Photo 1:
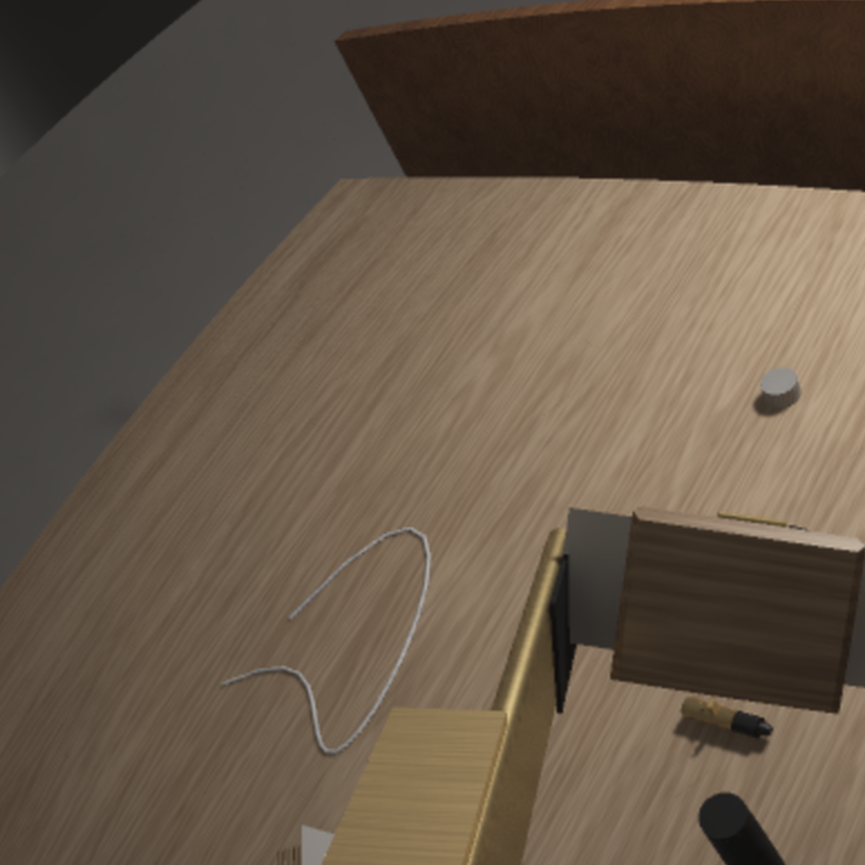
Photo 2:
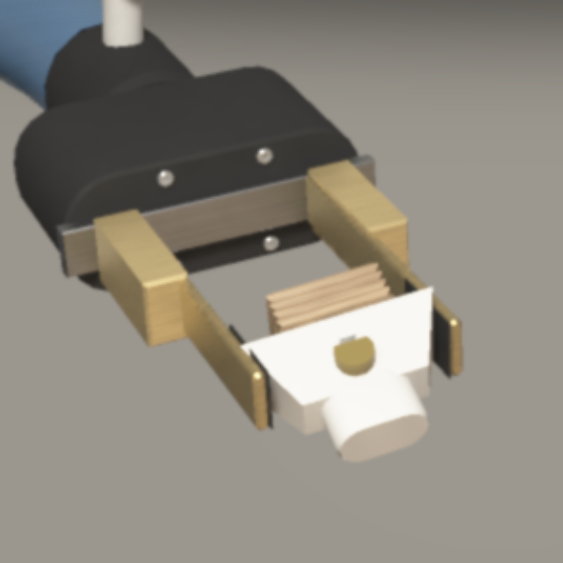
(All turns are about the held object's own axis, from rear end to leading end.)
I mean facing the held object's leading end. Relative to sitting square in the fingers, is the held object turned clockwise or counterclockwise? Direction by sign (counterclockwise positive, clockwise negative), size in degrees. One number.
8.2
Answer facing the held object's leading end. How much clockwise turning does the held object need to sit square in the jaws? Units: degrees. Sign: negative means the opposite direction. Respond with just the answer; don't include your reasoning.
8.2
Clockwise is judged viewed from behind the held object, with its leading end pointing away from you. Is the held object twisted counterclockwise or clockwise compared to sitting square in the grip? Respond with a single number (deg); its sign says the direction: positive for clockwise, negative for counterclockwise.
8.2
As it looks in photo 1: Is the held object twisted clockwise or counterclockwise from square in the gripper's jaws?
clockwise
